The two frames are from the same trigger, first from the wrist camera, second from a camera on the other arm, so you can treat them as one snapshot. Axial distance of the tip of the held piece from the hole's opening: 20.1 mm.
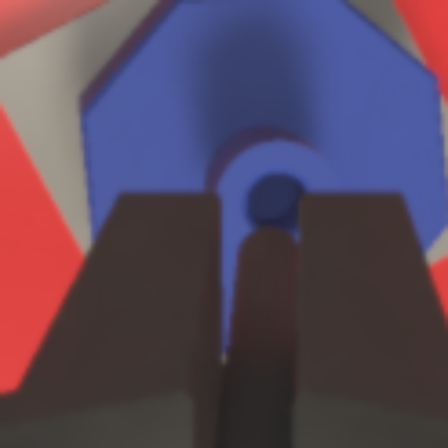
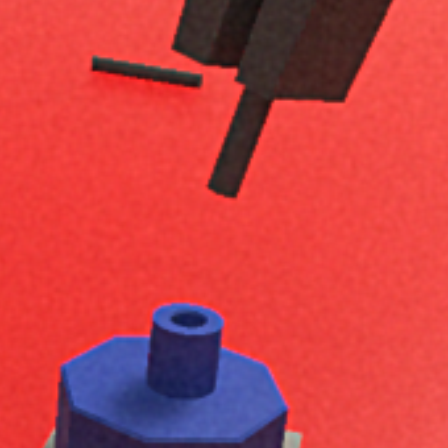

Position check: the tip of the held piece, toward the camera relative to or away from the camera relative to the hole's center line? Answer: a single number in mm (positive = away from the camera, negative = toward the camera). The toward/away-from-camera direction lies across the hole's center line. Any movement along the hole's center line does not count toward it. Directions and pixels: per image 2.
-1.7

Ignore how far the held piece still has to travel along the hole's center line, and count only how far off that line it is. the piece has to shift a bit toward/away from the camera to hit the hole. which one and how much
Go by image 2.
away, 1.7 mm

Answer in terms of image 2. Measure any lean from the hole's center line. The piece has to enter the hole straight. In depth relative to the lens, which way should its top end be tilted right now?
Toward the lens

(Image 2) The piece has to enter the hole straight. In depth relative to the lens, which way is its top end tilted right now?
Away from the lens
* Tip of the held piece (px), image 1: x=269, y=257
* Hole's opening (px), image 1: x=278, y=203
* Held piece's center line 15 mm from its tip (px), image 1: x=262, y=356
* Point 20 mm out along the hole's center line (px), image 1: x=314, y=253
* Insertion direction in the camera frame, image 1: [-0.15, -0.05, 0.99]
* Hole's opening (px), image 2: x=188, y=318
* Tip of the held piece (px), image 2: x=221, y=191
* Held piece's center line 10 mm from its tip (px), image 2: x=247, y=123
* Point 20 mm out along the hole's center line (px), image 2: x=203, y=186
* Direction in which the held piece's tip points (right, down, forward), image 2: [-0.33, 0.90, 0.29]
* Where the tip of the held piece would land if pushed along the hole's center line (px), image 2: x=205, y=325
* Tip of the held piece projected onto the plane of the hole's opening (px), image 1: x=239, y=206
